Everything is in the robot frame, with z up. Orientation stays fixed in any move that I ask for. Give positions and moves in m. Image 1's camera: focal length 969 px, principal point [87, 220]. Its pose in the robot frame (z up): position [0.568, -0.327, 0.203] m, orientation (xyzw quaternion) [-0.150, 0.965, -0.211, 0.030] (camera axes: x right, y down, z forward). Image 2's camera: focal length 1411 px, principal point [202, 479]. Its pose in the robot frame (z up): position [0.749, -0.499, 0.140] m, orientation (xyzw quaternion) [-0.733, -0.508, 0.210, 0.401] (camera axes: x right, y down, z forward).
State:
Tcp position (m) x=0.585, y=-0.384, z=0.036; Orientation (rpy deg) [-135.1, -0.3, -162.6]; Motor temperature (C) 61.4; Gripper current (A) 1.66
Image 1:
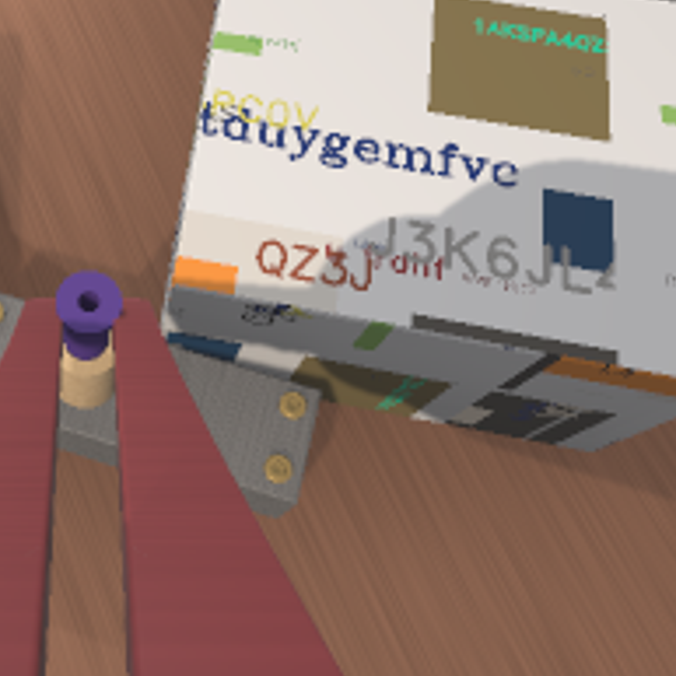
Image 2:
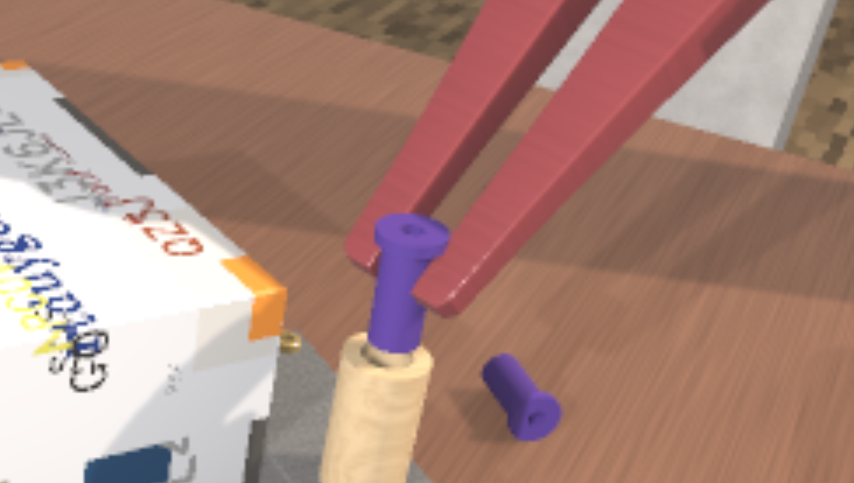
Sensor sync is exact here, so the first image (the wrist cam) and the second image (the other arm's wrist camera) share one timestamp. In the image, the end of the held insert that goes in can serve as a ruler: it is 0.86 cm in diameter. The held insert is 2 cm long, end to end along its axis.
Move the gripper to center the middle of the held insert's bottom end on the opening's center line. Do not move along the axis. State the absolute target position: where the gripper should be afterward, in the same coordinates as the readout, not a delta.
x=0.585, y=-0.385, z=0.036
